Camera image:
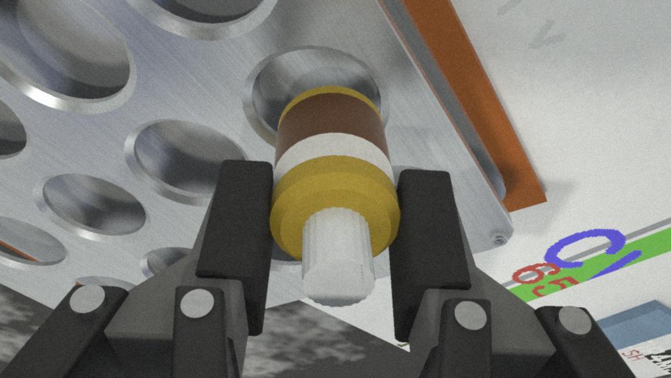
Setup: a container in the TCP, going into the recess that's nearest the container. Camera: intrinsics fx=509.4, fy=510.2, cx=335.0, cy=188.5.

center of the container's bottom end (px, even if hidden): (330, 128)
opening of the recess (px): (315, 109)
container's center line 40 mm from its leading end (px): (337, 257)
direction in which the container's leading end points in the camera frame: [-0.04, -0.64, 0.77]
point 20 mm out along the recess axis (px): (307, 173)
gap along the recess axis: 3.6 mm
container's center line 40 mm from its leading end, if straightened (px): (314, 280)
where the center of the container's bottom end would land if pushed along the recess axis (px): (331, 117)
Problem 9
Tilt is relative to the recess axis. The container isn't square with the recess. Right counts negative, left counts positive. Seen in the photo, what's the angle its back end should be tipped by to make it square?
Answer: 5°
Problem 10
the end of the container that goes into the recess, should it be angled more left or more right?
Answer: right
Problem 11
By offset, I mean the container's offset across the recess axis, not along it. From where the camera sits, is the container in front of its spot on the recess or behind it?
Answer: behind
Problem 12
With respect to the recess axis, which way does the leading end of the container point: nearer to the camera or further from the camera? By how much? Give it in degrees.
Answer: further, 10°
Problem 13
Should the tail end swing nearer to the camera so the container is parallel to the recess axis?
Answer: no
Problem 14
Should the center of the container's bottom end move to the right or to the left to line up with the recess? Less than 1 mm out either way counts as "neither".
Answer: left
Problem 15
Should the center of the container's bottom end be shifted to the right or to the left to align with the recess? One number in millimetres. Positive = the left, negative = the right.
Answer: 3.9
